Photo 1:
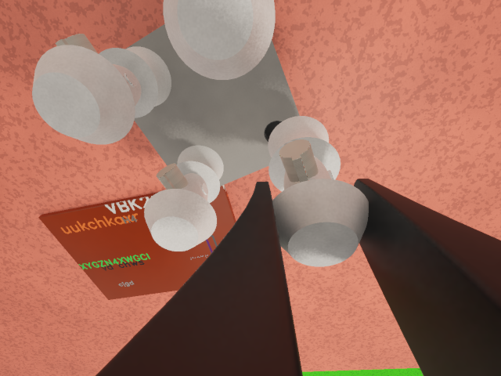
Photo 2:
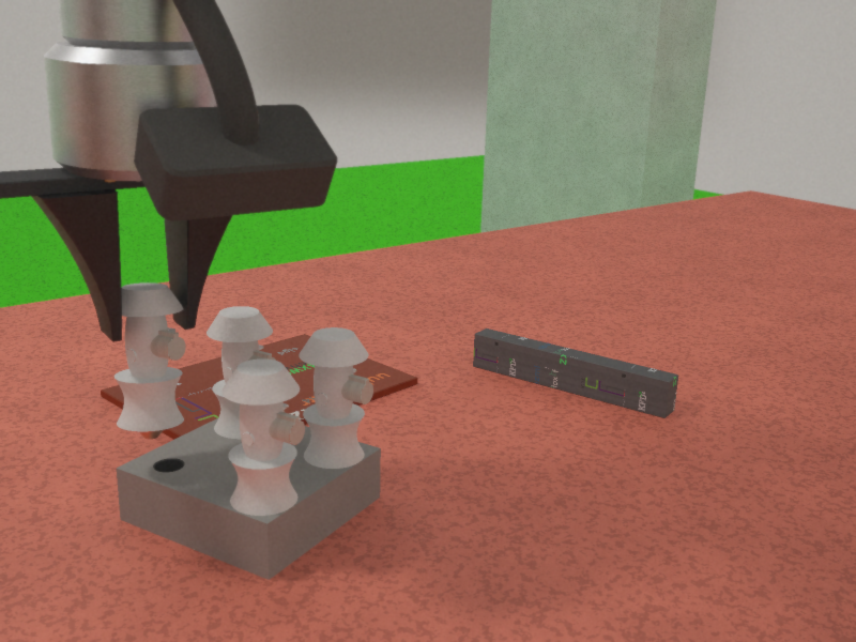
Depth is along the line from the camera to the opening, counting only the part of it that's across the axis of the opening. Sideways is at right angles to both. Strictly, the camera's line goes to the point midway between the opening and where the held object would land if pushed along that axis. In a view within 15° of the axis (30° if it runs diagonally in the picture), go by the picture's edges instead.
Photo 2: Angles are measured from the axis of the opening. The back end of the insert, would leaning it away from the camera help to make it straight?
No
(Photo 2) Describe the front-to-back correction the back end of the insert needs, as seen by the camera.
Leaning toward the camera
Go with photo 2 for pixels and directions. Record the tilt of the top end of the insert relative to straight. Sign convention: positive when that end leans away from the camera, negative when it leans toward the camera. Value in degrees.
6°
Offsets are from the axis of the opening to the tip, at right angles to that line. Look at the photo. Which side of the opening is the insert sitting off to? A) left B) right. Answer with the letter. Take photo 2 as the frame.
A
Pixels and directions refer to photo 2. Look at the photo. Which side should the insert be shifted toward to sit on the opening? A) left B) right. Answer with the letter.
B
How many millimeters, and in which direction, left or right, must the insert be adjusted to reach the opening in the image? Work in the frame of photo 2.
6.8 mm, right
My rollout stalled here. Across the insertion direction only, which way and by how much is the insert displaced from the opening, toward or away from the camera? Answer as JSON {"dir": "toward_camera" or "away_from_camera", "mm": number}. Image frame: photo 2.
{"dir": "toward_camera", "mm": 5.5}
